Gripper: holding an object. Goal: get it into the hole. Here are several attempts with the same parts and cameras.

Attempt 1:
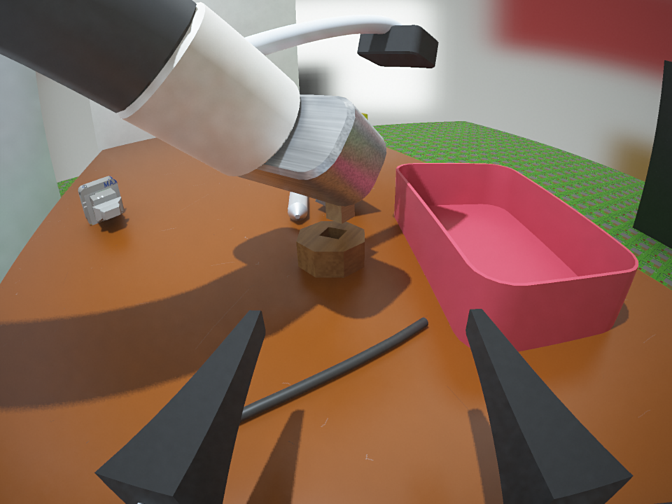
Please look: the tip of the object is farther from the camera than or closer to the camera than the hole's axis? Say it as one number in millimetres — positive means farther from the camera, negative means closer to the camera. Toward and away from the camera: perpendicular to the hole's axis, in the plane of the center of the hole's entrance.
12.3

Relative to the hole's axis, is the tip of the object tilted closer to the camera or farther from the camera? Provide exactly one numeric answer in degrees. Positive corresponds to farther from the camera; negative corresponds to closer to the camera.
3.3

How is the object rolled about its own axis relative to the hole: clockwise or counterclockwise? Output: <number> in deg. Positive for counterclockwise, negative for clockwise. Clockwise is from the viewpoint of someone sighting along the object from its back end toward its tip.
-15.2

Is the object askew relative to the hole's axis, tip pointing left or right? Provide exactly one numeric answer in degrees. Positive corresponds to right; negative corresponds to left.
0.9

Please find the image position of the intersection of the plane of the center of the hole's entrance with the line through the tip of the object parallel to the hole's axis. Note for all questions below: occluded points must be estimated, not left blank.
(340, 226)

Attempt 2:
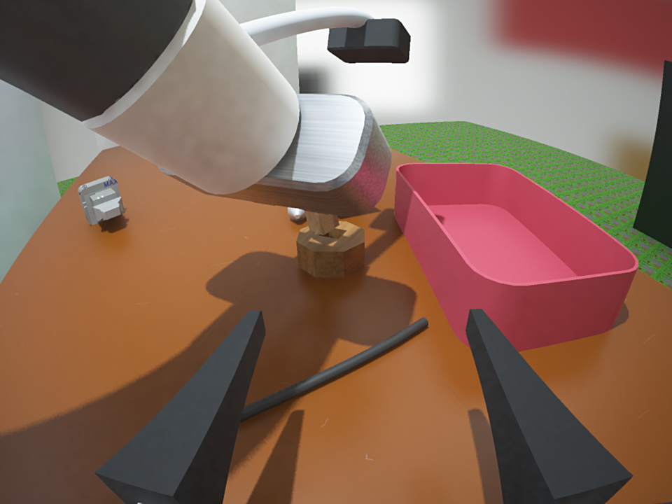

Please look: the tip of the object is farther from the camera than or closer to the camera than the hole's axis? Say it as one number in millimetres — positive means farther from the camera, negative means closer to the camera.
-11.6

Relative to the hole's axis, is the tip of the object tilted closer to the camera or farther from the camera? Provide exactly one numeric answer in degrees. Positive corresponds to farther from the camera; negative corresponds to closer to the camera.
5.0

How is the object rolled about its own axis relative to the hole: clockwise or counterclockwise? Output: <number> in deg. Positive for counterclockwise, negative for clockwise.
-21.9

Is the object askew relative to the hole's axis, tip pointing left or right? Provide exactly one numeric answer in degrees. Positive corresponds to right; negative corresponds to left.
9.5

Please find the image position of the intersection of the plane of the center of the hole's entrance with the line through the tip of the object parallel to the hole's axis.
(324, 239)

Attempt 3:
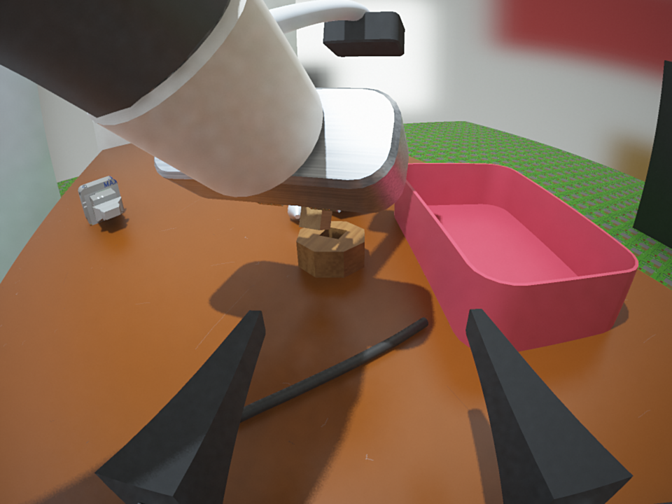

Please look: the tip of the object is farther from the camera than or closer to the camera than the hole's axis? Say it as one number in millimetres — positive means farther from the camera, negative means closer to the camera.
-26.6

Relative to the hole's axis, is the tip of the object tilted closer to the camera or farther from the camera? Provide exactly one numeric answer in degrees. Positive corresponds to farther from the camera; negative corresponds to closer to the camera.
-19.1

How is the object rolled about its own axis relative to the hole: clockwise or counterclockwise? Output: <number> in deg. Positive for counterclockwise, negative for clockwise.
0.0

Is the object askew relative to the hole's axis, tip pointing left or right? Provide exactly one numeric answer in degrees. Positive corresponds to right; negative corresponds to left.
-8.8

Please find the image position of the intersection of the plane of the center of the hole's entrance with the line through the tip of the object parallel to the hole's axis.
(316, 249)

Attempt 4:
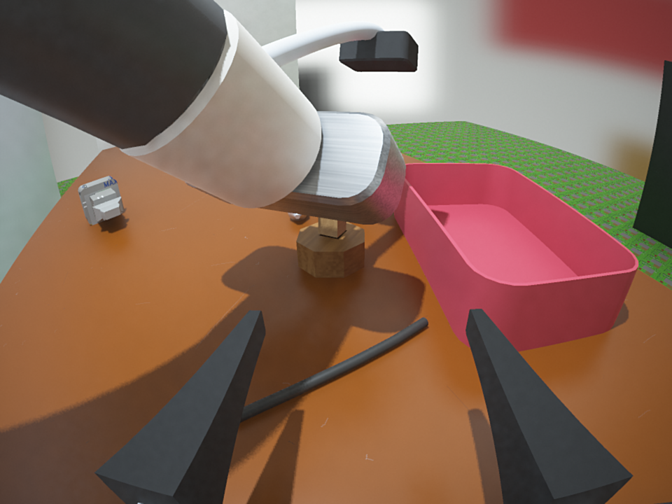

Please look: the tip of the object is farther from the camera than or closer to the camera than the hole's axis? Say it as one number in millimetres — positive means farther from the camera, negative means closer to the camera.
-1.9

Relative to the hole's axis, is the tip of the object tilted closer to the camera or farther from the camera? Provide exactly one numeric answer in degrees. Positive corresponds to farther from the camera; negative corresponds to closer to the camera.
-1.9

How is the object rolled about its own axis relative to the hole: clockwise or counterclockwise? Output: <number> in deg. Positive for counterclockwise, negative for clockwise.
0.0

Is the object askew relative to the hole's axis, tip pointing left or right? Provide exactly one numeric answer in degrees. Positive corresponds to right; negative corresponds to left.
-2.3

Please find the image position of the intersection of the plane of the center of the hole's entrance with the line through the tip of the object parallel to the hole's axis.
(332, 233)

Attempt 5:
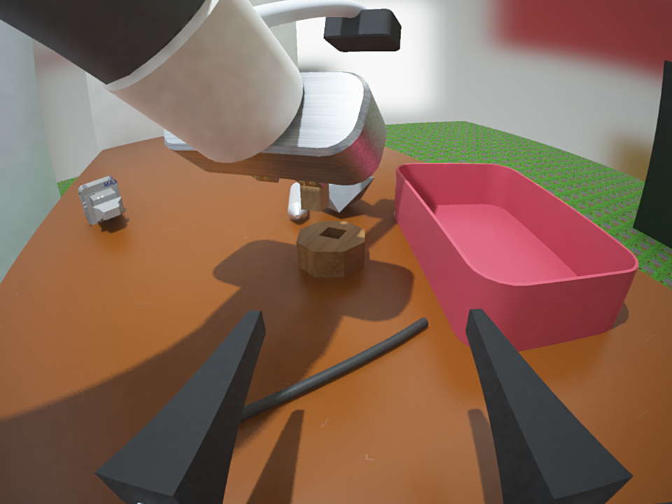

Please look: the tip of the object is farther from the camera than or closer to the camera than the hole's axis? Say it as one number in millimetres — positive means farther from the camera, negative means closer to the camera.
3.1

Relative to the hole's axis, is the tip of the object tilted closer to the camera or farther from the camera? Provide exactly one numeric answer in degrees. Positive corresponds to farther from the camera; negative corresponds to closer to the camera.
-4.3

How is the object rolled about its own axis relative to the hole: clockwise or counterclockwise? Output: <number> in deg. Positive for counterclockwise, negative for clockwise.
1.9

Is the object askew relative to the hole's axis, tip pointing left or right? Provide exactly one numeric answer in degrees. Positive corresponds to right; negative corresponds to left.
-0.5

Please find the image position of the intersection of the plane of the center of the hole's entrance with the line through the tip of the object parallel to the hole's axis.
(316, 231)

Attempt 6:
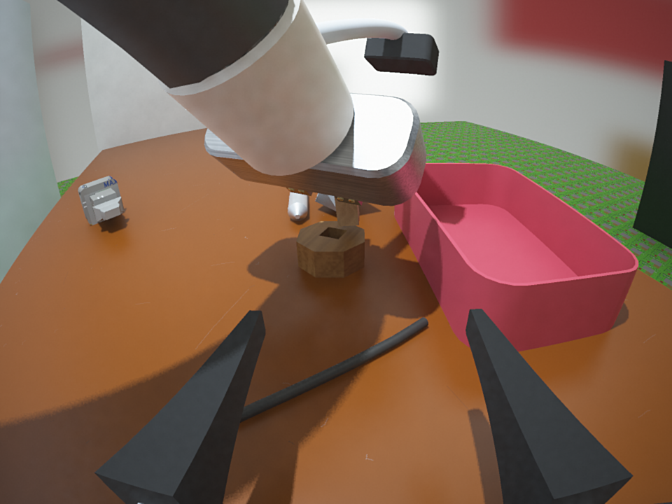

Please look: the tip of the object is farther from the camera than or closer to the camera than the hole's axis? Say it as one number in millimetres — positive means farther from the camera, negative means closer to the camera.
7.7

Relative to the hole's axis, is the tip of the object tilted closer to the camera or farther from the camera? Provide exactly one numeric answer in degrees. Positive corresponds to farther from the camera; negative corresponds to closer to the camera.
2.9

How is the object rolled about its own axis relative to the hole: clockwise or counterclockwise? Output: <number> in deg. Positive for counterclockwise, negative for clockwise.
20.5

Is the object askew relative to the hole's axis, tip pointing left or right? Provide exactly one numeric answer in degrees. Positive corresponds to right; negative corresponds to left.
5.3

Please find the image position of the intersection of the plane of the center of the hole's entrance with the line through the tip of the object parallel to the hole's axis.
(349, 228)

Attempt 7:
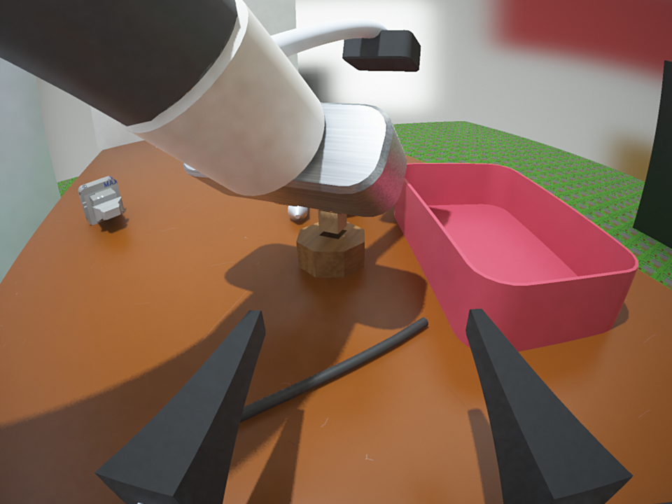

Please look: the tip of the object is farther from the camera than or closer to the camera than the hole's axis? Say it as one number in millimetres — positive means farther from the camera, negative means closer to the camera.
0.0

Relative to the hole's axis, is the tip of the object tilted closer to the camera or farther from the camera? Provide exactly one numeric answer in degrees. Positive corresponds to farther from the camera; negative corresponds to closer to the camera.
0.0

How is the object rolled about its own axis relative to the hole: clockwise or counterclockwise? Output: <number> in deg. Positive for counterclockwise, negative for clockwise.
0.0

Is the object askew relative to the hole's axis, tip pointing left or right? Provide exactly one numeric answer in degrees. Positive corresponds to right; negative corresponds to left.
0.0

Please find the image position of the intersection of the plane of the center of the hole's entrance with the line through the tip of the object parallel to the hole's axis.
(333, 232)

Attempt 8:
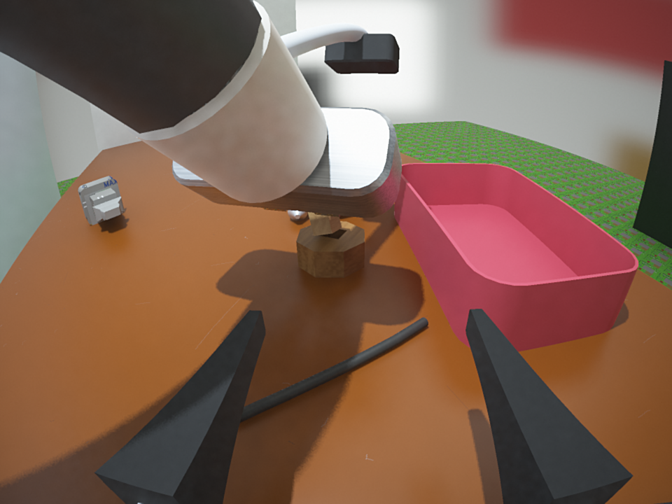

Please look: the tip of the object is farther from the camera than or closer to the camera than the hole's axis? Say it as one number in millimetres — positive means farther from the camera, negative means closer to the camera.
-5.8

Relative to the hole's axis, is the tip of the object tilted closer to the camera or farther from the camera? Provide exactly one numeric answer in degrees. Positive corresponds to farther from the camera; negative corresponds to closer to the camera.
-16.3

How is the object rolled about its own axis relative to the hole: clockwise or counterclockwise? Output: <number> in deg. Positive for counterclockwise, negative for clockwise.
0.5

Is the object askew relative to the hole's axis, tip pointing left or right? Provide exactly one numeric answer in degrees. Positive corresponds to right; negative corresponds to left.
11.7

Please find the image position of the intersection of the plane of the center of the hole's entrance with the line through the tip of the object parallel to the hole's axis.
(328, 236)
